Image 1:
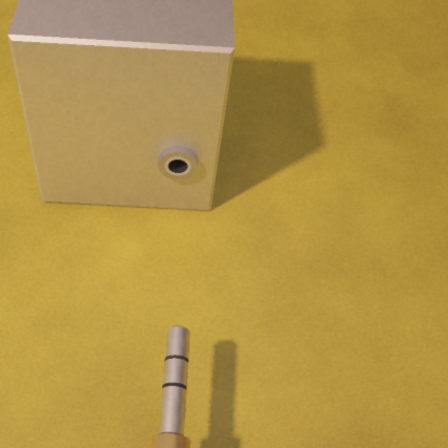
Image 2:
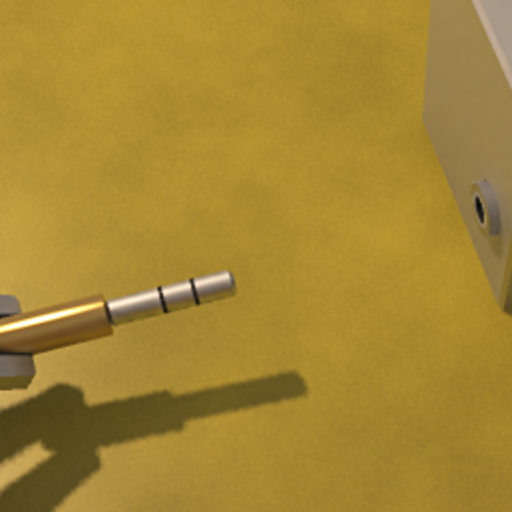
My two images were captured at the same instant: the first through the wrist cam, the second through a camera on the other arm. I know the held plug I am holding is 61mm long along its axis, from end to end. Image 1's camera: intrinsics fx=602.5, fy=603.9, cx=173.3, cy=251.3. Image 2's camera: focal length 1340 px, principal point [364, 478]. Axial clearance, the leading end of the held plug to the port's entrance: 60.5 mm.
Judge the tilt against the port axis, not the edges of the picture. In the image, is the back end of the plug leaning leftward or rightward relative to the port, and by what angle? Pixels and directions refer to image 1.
Leftward, 2°
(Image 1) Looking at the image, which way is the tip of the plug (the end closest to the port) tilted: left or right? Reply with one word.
right
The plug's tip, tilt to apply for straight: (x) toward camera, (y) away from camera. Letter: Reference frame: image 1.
y
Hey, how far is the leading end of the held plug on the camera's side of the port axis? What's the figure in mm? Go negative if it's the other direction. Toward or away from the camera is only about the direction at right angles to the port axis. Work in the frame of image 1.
-0.2
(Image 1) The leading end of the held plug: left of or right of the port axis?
Right
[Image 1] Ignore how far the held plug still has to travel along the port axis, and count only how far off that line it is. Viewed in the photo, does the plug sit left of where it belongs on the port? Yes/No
No
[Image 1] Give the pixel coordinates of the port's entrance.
[177, 166]
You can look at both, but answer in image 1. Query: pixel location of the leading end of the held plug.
[178, 329]
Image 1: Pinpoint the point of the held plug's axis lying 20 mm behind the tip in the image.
[173, 400]
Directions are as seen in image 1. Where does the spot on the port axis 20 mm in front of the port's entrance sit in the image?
[176, 213]
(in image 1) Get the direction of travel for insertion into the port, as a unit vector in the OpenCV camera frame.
[0.03, -0.81, 0.58]
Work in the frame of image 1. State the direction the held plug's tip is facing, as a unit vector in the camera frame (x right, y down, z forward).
[0.07, -0.83, 0.55]
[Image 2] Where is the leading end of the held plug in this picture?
[234, 281]
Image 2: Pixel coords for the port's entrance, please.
[479, 210]
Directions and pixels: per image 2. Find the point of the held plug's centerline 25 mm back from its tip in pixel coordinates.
[129, 308]
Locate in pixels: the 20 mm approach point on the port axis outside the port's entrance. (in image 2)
[399, 231]
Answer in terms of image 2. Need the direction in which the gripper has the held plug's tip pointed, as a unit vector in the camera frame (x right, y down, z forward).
[0.96, -0.26, 0.07]
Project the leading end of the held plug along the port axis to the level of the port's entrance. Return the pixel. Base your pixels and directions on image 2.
[482, 217]
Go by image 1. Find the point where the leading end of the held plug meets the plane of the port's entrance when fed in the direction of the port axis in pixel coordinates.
[183, 166]
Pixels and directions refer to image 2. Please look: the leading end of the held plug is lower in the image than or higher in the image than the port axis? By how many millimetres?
1.8 mm lower
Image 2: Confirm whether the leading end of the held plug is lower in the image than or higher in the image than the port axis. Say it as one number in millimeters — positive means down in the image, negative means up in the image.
1.8
